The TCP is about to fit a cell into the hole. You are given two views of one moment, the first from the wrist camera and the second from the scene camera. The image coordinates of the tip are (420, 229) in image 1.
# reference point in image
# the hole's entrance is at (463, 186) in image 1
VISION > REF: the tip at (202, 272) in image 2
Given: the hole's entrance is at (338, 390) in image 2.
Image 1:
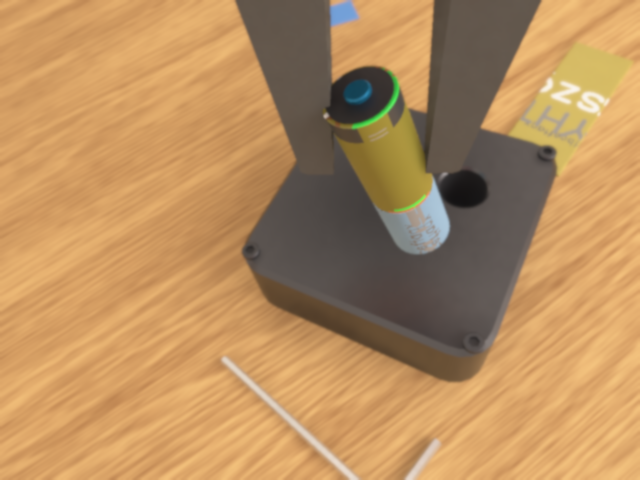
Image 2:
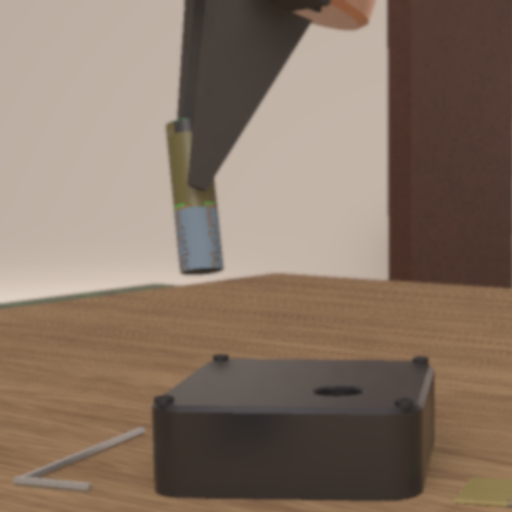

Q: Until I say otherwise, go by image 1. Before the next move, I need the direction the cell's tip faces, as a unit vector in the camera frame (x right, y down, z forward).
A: [0.37, 0.46, 0.81]

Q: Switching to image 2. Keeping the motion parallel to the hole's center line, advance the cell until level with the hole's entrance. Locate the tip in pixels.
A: (205, 389)

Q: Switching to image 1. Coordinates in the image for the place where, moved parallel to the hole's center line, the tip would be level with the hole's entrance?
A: (415, 294)

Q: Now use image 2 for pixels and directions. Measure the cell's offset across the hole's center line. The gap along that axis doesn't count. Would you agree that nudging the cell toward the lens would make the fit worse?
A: No

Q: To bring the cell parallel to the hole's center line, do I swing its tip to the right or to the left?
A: Left

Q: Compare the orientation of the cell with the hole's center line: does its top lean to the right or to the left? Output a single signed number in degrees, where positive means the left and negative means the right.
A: 5

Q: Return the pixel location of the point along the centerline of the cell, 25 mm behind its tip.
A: (194, 197)

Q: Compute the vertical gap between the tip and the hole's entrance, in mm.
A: 39.5

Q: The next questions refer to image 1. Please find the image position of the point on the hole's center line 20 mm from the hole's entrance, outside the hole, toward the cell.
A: (470, 149)

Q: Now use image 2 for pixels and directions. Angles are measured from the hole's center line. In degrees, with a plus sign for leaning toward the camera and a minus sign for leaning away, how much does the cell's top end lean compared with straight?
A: -14°

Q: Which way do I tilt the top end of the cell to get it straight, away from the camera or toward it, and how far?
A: Toward the camera, 14 degrees

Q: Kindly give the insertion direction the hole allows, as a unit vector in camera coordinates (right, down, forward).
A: [0.00, 0.99, 0.16]

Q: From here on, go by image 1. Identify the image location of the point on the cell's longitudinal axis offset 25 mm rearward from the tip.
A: (395, 173)

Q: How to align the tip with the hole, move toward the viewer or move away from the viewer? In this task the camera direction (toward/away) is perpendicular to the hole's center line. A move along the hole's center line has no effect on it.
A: Away

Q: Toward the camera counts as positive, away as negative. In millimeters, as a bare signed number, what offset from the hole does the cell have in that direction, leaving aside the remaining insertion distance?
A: 43.4
